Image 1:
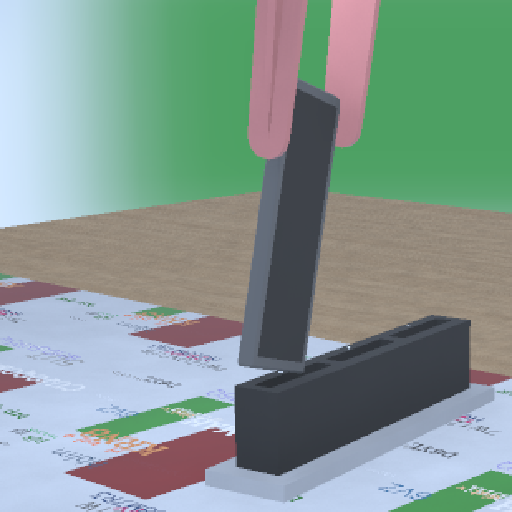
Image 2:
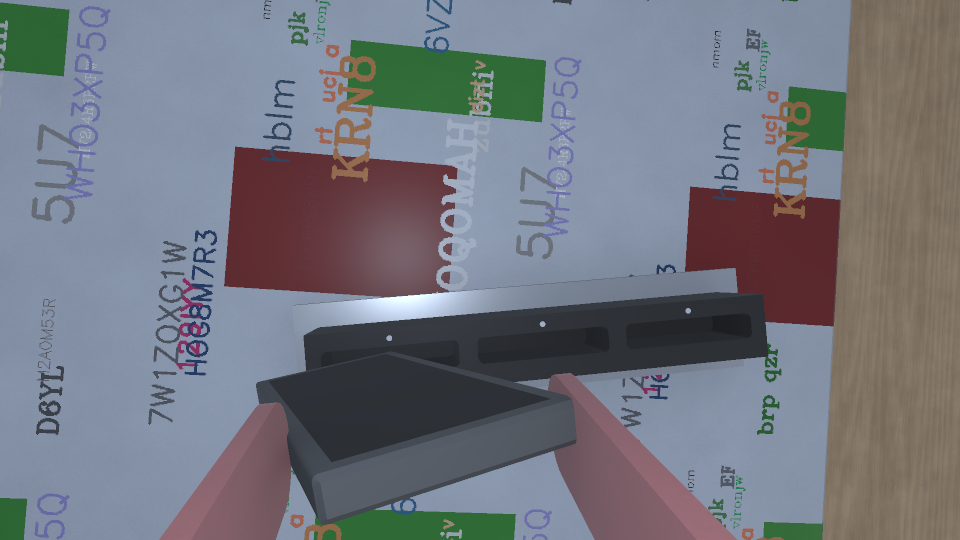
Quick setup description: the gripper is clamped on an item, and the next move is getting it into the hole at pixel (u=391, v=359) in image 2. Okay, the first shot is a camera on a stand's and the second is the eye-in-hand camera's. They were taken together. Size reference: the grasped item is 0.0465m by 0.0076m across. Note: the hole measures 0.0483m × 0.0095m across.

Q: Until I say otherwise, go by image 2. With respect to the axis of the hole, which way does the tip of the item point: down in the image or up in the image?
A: down

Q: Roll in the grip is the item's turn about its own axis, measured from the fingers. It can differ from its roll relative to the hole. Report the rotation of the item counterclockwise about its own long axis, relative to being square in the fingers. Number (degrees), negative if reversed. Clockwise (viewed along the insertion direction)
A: 6

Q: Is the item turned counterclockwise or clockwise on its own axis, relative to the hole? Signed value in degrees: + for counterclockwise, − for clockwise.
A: 6

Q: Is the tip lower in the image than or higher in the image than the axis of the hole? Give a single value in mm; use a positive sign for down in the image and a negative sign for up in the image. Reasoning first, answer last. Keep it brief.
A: Tip at (328, 376), hole at (391, 359)
Gap along the axis ≈ 7.2 mm
Pushed straight in, it lands at (331, 373)
Its miss has a component of 13.3 px down in the image
Scale that way ≈ 2.86 px/mm
Offset = 13.3 / 2.86 = 4.7 mm
Final answer: 4.7

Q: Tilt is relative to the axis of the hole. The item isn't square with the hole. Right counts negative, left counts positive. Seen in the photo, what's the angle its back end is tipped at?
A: -17°
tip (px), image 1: (271, 370)
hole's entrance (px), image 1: (294, 374)
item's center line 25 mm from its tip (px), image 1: (279, 313)
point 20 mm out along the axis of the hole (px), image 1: (293, 331)
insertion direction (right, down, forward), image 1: [0.00, 0.98, 0.21]
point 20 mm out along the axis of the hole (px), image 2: (389, 367)
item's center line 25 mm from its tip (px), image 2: (342, 385)
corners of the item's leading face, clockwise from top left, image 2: (259, 384), (390, 354), (392, 369), (262, 401)
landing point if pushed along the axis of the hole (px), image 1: (271, 385)

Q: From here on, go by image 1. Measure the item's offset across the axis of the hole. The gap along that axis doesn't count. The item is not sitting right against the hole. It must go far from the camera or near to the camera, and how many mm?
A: Far from the camera, by 18.6 mm.
